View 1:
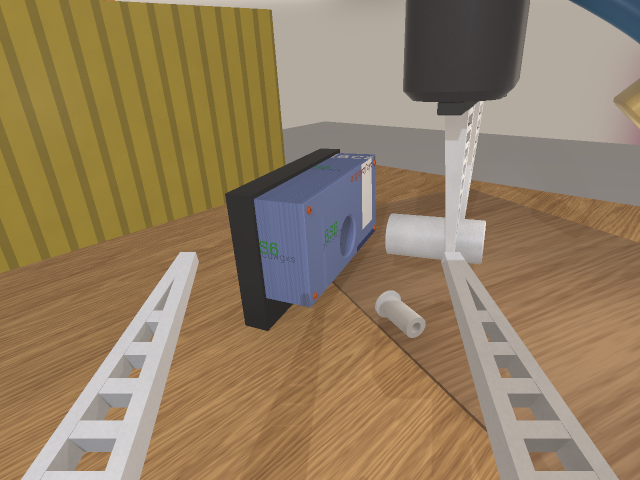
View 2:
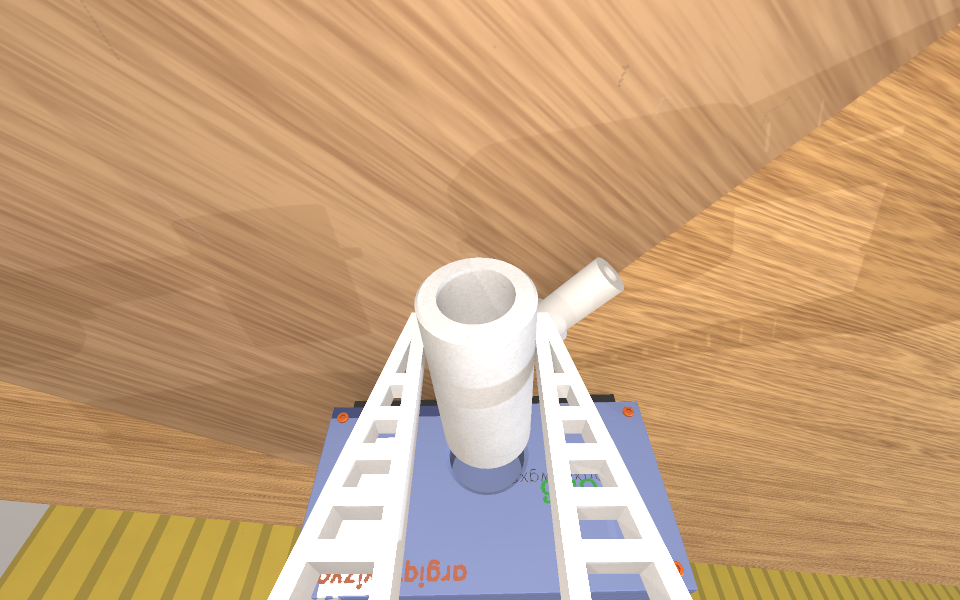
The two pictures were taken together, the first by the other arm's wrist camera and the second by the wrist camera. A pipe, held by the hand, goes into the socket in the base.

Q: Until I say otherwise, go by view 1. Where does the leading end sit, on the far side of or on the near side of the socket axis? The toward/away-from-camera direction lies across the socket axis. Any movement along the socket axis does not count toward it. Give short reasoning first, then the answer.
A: View 1: leading end at (390, 233), socket at (348, 236)
View 2: leading end at (487, 426), socket at (486, 452)
Let g be the gap along the axis, d the offset away from view 1's camera, and s the offset downward in view 1
s ≈ -5.6 mm
In view 1 it looks 29.2 mm out along the axis: 0.94 g + 0.34 d = 29.2
In view 2 it looks 0.1 mm across the axis (right is positive): -0.92 d + 0.39 s = 0.1
Solving: g = 32.0 mm, d = -2.5 mm
=> Near side

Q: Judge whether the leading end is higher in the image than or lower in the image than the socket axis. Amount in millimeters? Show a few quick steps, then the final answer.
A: Leading end at (390, 233), socket at (348, 236)
Gap along the axis ≈ 32.0 mm
Pushed straight in, it lands at (348, 228)
Its miss has a component of 7.6 px toward the top of the picture
Scale that way ≈ 1.34 px/mm
Offset = 7.6 / 1.34 = 5.7 mm
=> 5.7 mm higher

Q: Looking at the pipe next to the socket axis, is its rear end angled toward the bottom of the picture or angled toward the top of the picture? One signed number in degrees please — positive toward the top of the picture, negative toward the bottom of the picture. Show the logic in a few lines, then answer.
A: Leading end at (390, 233)
50 mm back along its center line: (464, 240)
If it were straight, that would be at (464, 242)
The difference has a component of 1.8 px toward the top of the picture
At about 1.51 px/mm, that's 1.8 / 1.51 = 1.2 mm
Its rear end leans asin(1.2 / 50) = 1° that way, so its leading end points toward the bottom of the picture
=> 1

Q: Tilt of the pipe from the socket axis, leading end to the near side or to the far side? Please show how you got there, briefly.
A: If it were straight, the pipe would be seen about 76° from end-on
It's seen about 78° from end-on
Its rear end leans 78 - 76 = 2° to the far side, so its leading end points to the near side
=> Near side
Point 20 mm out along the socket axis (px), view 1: (373, 239)
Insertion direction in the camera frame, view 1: [-0.91, -0.12, 0.41]
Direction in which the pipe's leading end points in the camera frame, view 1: [-0.92, -0.10, 0.37]
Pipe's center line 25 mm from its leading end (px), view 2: (483, 384)
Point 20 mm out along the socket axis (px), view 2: (486, 427)
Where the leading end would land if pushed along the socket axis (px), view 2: (487, 467)
